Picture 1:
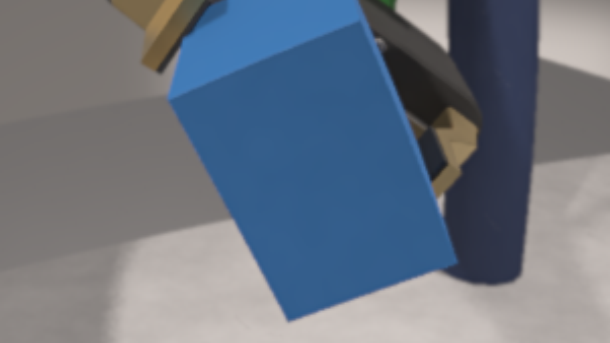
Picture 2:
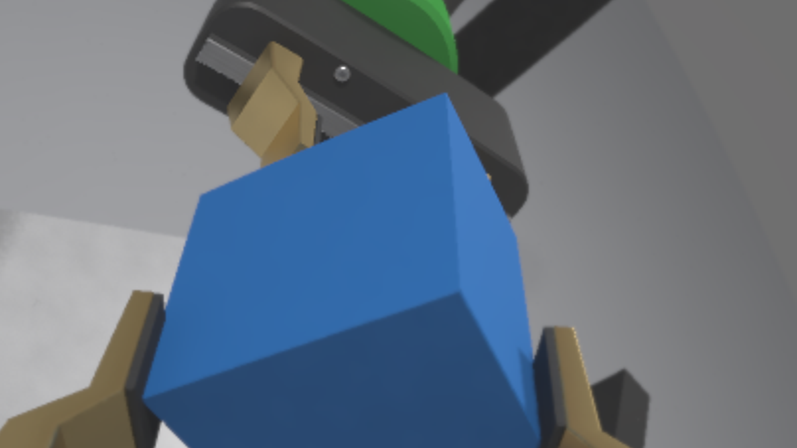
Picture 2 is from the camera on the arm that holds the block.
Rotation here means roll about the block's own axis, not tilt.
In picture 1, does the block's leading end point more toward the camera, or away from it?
Toward

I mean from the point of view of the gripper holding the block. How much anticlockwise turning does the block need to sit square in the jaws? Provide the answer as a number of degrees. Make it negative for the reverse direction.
-31
